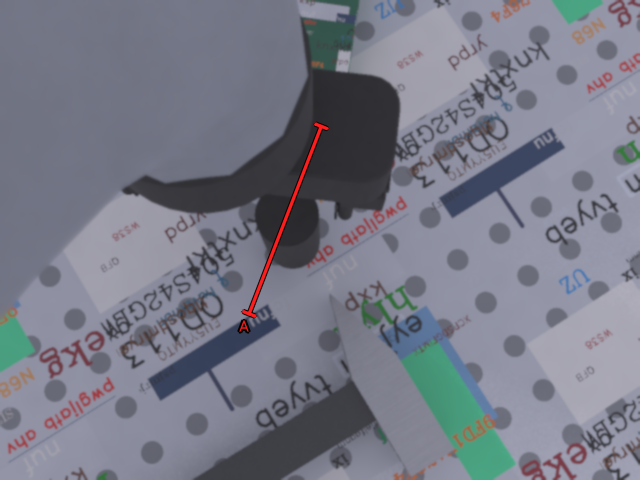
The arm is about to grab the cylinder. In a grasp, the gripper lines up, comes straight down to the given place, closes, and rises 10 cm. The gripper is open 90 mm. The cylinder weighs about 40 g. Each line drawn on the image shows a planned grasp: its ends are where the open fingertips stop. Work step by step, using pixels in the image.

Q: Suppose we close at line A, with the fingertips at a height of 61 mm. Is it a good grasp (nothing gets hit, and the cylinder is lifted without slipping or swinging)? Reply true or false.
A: Open fingertips: [249, 313] and [321, 126]
Way in: clear.
The fingers overlap it by 13 mm from their tips.
Width at the pads: 27 mm
Once gripped, the pads press on it head-on.
Weight: about 40 g
Center of mass: [290, 229], 1 mm horizontally from the middle of where it's gripped
The pads can hold that.
Answer: true
